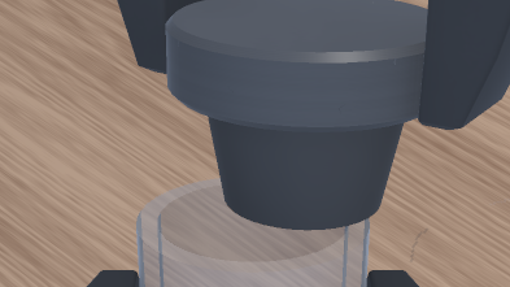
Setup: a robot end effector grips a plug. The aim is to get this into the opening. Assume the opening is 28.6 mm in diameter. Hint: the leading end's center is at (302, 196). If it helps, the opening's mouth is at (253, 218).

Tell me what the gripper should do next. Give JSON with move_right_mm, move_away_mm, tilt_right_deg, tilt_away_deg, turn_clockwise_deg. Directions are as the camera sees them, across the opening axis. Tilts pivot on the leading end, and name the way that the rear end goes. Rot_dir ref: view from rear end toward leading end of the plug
{"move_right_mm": -7.3, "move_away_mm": -0.7, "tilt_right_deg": -1, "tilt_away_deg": 0, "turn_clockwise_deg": 0}
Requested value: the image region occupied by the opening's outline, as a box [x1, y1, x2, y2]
[157, 183, 348, 261]
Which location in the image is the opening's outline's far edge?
(255, 183)
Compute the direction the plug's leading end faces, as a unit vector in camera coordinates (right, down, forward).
[-0.01, 0.90, 0.44]
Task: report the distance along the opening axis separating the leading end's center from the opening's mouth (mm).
3
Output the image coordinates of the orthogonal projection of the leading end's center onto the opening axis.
(253, 198)
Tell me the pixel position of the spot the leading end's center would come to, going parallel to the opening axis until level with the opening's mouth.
(301, 217)
